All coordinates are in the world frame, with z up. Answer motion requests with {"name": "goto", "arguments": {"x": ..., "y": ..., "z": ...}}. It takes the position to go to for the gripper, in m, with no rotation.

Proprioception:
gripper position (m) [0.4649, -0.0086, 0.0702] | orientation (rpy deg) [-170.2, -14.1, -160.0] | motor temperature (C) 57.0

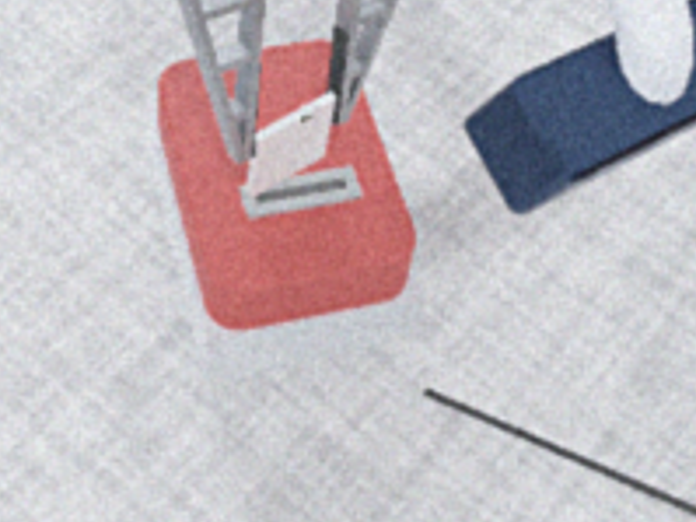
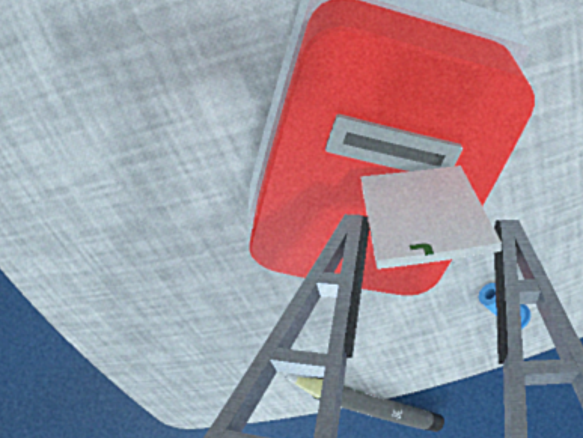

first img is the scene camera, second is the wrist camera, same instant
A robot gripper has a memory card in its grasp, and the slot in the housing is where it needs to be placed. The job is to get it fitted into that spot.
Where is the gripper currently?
[0.4649, -0.0086, 0.0702]
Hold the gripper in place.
{"name": "goto", "arguments": {"x": 0.4649, "y": -0.0086, "z": 0.0702}}
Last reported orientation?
[-170.2, -14.1, -160.0]
